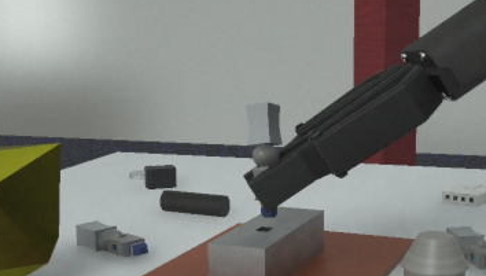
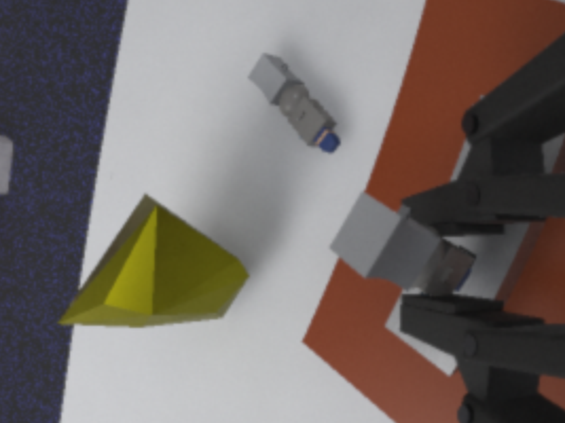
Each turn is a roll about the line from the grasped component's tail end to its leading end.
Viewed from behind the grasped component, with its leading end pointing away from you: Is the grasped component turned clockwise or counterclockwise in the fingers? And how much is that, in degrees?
clockwise, 31°

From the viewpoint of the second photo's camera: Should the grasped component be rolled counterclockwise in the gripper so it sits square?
yes

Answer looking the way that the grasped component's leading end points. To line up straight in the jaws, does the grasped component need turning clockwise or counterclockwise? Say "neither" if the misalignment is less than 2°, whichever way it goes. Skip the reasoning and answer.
counterclockwise

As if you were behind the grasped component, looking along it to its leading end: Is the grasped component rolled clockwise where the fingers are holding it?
yes
